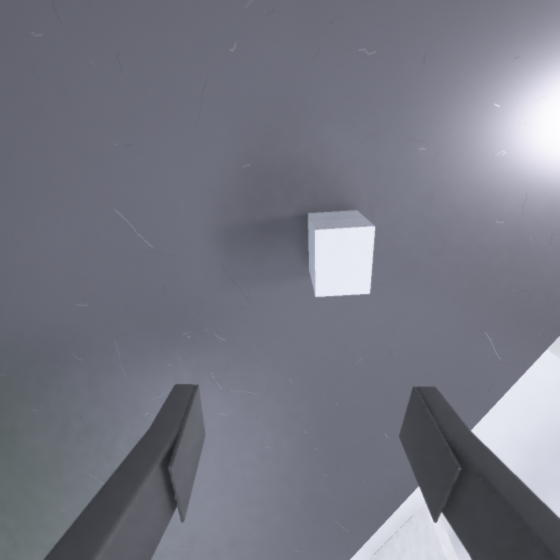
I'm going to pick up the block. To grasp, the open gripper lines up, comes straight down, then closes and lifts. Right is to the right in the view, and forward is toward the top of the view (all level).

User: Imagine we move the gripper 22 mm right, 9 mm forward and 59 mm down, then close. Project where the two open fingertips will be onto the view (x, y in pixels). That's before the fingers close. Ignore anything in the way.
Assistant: (271, 299) and (405, 301)

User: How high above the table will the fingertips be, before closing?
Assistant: 40 mm

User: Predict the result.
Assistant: The fingers miss it, and close on air.

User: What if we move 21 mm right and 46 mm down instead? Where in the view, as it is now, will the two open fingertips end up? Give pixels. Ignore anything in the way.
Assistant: (269, 330) and (411, 331)

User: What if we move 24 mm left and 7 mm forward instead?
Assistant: (124, 394) and (334, 396)

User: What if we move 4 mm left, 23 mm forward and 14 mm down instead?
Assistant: (192, 330) and (389, 332)

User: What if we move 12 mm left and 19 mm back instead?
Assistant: (174, 449) and (361, 450)

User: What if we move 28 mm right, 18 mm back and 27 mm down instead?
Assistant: (285, 389) and (437, 391)

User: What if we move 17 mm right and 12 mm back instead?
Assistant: (253, 434) and (446, 435)

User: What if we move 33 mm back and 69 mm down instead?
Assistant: (235, 353) and (349, 355)

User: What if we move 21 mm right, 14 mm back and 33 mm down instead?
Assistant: (269, 372) and (418, 373)
